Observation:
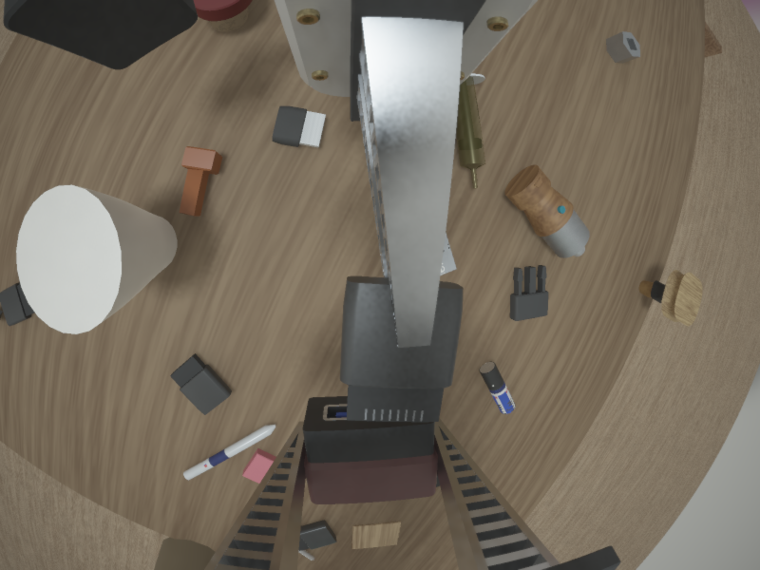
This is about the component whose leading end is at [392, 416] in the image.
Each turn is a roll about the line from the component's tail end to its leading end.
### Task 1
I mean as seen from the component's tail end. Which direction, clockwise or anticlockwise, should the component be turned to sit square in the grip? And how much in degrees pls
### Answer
0.8 degrees anticlockwise
